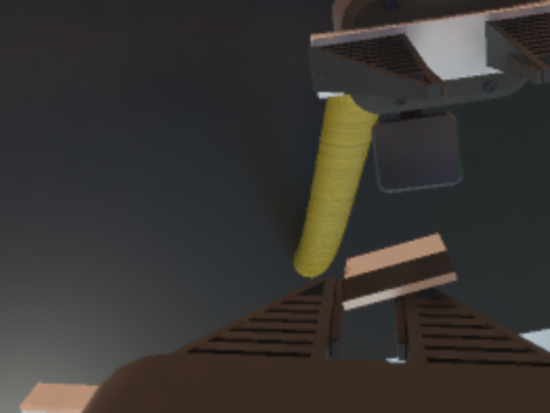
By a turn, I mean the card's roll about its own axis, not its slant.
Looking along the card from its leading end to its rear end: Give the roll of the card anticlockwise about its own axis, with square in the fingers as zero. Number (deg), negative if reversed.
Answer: -18
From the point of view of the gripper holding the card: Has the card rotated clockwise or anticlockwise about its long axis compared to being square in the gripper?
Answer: Anticlockwise
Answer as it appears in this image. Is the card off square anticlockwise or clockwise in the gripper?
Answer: Anticlockwise
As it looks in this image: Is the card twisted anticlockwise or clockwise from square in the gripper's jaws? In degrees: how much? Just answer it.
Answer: 18° anticlockwise
